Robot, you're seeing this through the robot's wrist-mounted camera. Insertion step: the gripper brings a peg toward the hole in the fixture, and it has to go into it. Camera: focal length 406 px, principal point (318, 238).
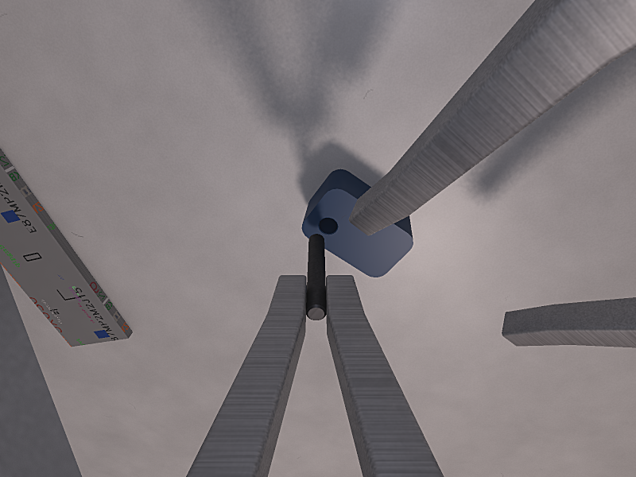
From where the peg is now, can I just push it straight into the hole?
Not yet. Swing the peg's back end 6 degrees left and 4 degrees to the far side, pivoting on its tip. Shift the peg 4 mm right and 3 mm to the near side. Then guide it straight in.
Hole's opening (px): (328, 226)
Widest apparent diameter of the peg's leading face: 12 px
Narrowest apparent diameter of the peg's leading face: 11 px
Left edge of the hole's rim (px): (318, 224)
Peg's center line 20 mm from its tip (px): (316, 265)
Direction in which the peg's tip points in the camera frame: [0.00, -0.50, 0.87]
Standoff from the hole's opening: 8 mm
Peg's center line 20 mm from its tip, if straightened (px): (310, 267)
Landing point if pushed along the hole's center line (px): (318, 230)
